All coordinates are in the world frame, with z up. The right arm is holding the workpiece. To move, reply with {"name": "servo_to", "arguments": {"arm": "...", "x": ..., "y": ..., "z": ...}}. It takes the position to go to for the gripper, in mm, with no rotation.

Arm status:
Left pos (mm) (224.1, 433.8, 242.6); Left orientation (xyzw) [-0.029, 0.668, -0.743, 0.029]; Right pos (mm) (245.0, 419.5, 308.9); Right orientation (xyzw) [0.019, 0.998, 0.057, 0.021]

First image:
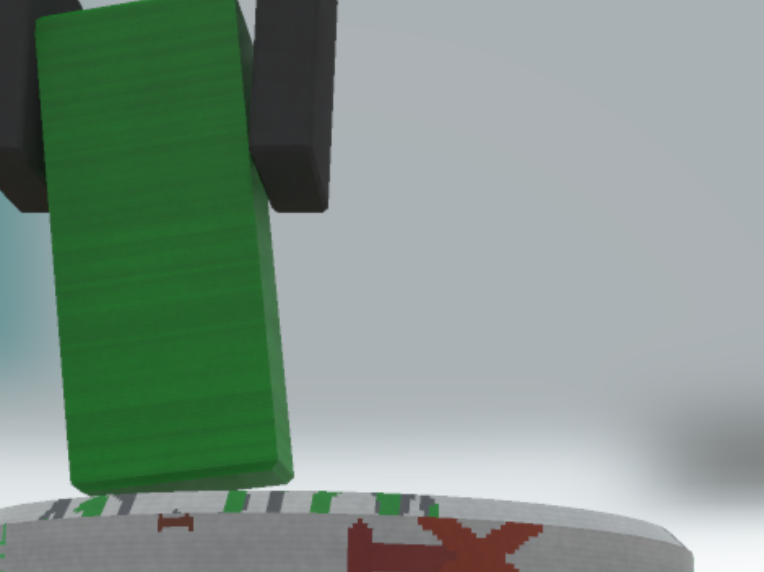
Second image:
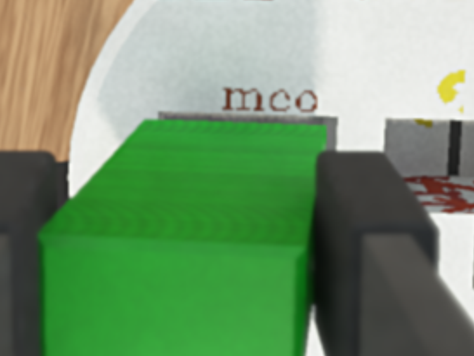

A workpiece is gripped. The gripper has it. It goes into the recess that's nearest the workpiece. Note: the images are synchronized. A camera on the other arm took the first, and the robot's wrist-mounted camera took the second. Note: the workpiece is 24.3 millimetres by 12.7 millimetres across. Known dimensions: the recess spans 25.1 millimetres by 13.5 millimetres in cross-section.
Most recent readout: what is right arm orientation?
[0.019, 0.998, 0.057, 0.021]
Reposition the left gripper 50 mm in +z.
{"name": "servo_to", "arguments": {"arm": "left", "x": 224.1, "y": 433.8, "z": 292.6}}
